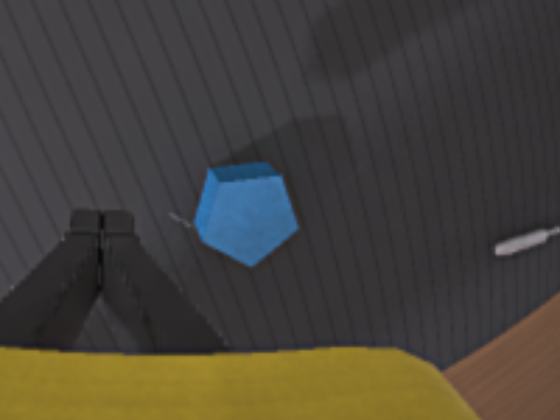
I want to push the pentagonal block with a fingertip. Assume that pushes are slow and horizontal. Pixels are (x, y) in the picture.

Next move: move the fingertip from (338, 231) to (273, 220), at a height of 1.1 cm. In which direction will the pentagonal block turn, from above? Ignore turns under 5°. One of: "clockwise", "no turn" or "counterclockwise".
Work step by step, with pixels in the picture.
In the picture, it goes mostly left.
The center of mass is at (244, 211).
The push's line passes through the center of mass.
Pushing left, through the center of mass, slides it with almost no turn.
Answer: no turn
